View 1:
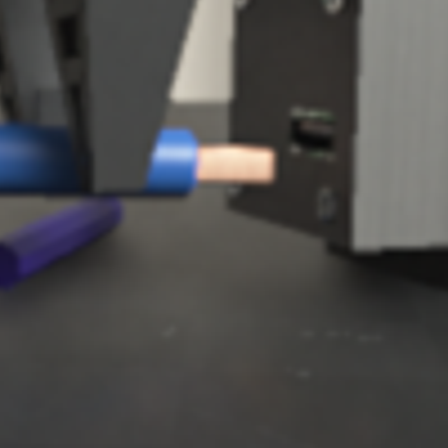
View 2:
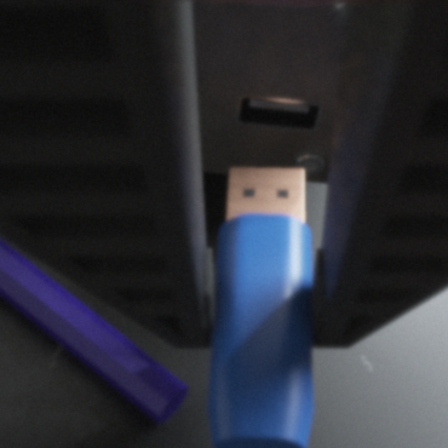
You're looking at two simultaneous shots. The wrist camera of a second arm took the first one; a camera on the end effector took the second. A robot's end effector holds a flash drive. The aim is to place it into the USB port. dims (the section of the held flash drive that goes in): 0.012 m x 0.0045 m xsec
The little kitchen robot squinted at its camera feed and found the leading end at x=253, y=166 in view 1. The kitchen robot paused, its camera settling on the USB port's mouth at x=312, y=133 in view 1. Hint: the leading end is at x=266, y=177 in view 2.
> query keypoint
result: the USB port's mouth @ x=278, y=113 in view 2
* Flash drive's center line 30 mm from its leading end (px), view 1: x=61, y=162
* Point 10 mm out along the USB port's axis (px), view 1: x=254, y=134
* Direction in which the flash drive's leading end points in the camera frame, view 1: [0.90, 0.07, 0.43]
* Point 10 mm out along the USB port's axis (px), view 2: x=279, y=159
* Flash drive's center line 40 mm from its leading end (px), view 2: x=260, y=393
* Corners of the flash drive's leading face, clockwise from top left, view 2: x=229, y=166, x=304, y=168, x=302, y=187, x=229, y=186
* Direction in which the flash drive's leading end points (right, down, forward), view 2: [0.03, -0.85, 0.52]
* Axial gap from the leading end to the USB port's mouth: 9.3 mm
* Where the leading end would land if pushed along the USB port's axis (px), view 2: x=266, y=135
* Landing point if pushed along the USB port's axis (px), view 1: x=307, y=165

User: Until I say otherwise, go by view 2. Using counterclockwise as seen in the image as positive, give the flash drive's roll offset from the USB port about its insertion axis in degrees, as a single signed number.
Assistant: 7.3

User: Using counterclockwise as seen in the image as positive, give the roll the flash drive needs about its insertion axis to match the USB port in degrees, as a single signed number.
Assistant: -7.3

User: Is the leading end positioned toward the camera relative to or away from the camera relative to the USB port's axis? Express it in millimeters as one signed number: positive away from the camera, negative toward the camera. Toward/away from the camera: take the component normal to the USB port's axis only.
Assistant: +4.7

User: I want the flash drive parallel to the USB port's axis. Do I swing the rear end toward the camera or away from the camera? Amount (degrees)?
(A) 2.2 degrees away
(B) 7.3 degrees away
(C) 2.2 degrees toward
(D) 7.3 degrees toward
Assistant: A

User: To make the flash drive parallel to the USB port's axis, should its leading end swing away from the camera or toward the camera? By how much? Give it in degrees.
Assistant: Toward, 2.2 degrees
